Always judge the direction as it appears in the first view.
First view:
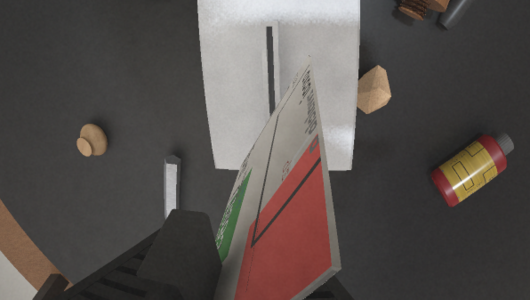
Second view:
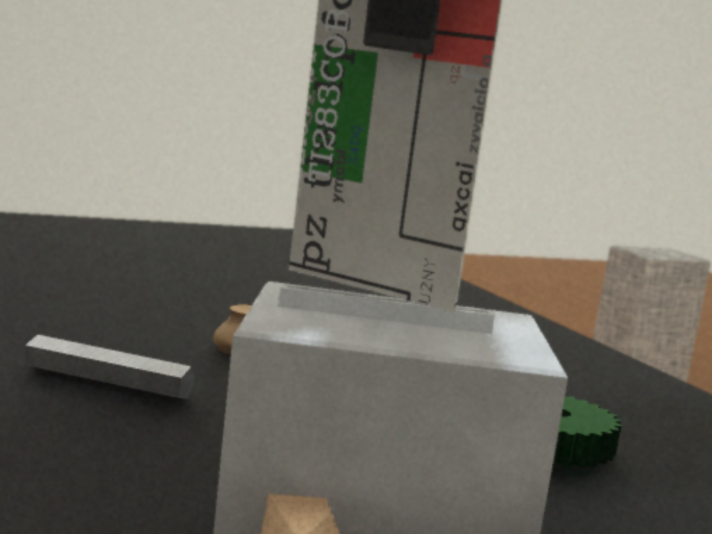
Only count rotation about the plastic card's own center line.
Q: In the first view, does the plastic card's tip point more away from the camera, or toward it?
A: away
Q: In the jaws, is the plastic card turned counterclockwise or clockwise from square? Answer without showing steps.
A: clockwise
